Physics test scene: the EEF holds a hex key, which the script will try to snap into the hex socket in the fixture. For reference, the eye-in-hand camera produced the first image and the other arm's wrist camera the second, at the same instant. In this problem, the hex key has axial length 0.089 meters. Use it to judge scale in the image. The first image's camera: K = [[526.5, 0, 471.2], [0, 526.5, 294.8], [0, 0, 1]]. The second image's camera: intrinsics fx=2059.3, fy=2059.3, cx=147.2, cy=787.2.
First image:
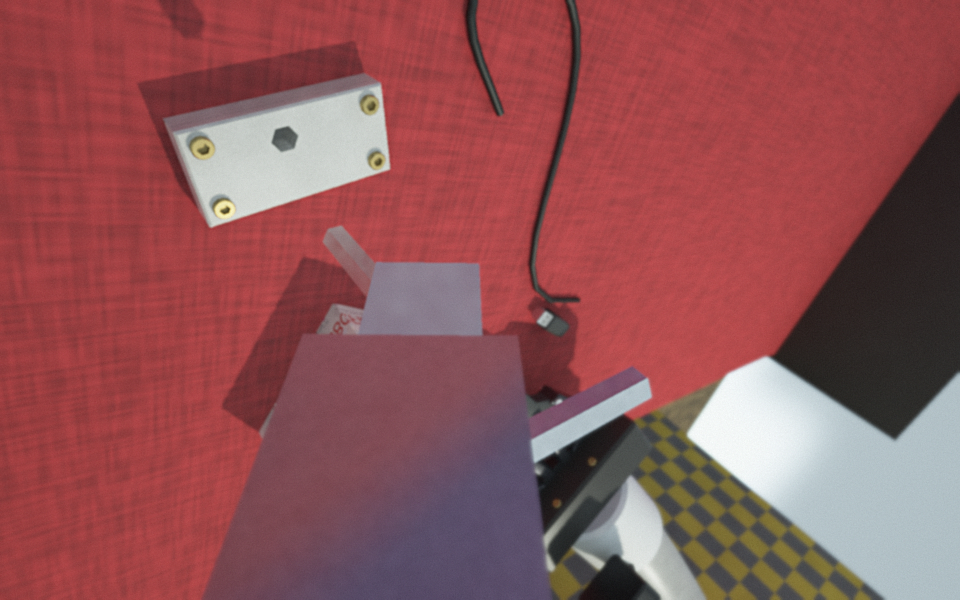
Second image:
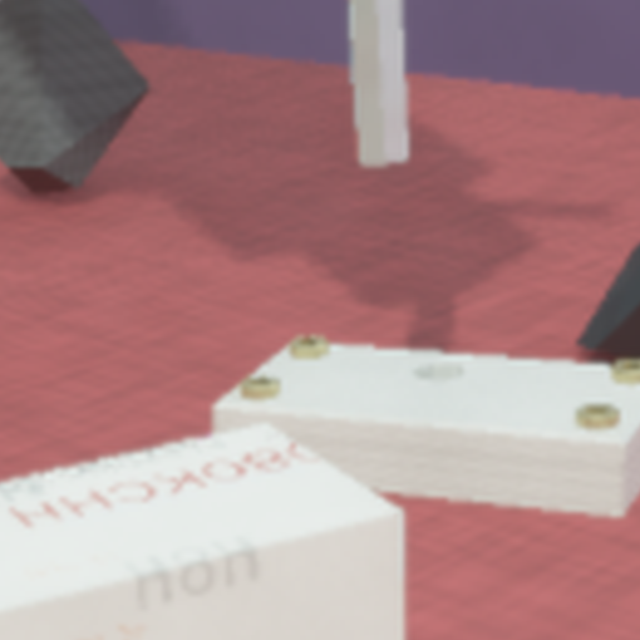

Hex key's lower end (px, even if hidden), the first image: [335, 237]
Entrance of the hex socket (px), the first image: [285, 139]
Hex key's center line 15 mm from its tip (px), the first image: [356, 262]
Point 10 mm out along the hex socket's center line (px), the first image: [297, 151]
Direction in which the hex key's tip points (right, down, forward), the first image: [-0.54, -0.50, 0.68]
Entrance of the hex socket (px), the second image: [438, 372]
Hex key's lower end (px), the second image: [383, 160]
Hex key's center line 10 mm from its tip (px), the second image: [379, 86]
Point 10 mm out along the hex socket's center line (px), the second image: [438, 308]
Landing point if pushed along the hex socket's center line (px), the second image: [387, 402]
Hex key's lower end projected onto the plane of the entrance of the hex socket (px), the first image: [287, 185]

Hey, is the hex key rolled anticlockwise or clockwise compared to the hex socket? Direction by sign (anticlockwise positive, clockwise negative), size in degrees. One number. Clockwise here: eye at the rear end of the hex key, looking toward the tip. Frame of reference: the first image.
-4

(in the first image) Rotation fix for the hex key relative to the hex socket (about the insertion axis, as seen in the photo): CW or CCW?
CCW

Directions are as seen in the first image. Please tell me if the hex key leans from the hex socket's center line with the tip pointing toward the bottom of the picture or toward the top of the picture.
Down

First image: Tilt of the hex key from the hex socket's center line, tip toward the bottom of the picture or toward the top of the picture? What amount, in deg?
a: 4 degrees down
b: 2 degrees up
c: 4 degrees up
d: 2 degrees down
a

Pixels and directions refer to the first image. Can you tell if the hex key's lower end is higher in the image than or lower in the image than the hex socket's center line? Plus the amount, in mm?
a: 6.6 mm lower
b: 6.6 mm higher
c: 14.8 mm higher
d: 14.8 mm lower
d

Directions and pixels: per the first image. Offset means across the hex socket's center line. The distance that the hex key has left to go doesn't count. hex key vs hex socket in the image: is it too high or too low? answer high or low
low

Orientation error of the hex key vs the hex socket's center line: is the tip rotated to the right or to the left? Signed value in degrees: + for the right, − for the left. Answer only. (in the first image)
+4

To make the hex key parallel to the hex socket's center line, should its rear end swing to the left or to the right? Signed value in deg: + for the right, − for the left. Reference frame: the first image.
+4

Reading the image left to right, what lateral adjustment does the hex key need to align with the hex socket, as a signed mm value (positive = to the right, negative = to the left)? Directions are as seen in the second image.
+7.8 mm

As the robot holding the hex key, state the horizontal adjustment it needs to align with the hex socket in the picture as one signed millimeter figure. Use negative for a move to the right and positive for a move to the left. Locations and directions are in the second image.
-7.8 mm

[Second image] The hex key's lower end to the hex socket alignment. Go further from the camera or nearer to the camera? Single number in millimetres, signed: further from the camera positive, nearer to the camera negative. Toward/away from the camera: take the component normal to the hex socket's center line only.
+12.9
